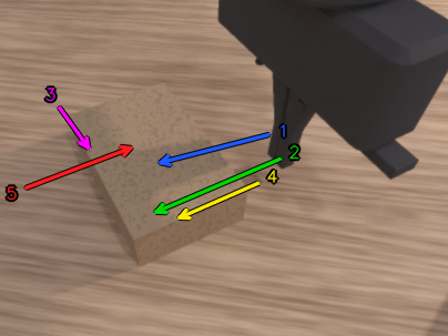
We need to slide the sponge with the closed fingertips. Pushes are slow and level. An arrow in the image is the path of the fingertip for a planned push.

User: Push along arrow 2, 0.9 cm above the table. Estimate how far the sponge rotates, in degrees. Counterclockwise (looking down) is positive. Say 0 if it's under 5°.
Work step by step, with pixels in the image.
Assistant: The push goes from [280, 158] to [156, 211].
In the image, it goes mostly left.
The center of mass is at [152, 166]. Projected to the push's height, it's at [153, 171].
The push's line passes below the center of mass.
Pushing left, below the center of mass, turns it clockwise.
Answer: -35
